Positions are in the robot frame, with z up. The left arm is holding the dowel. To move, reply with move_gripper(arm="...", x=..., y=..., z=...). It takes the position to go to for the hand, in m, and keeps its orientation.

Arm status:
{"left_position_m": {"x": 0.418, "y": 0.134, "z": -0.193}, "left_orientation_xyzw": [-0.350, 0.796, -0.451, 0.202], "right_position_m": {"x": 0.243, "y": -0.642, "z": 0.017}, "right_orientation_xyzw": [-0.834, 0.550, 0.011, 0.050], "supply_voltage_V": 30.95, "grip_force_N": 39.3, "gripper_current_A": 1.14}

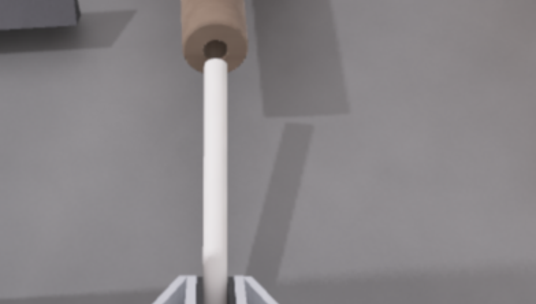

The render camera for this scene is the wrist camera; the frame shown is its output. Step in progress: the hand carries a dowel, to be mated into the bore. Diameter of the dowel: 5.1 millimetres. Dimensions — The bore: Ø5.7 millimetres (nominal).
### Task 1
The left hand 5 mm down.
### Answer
move_gripper(arm="left", x=0.418, y=0.134, z=-0.198)
